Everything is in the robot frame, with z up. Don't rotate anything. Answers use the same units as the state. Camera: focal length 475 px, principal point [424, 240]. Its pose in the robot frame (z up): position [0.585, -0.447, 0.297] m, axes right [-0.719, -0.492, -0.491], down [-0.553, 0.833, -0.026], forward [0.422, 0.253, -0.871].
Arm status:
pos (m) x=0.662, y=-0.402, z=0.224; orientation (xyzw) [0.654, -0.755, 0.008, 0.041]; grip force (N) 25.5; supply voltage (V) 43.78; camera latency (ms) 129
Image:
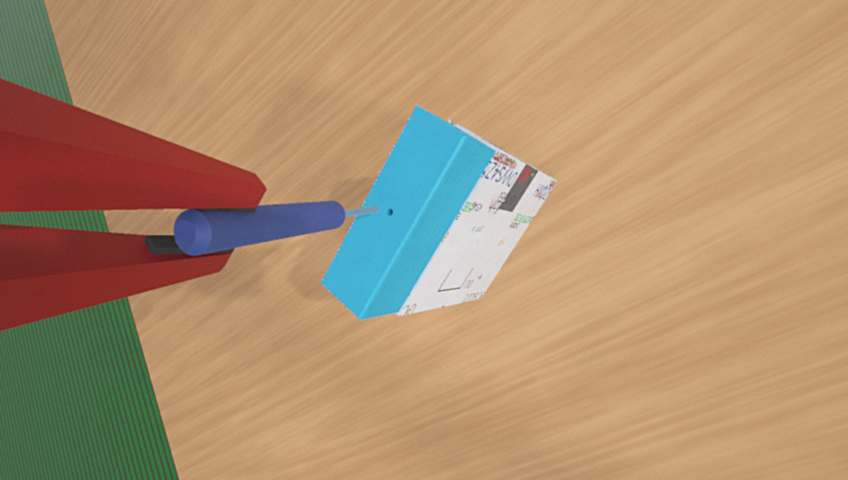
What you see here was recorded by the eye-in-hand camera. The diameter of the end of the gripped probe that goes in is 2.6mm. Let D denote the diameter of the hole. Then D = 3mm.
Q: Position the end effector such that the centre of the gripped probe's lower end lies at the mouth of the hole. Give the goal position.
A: x=0.661, y=-0.402, z=0.218

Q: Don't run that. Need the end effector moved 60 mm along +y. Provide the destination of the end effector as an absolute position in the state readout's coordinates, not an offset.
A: x=0.662, y=-0.342, z=0.224
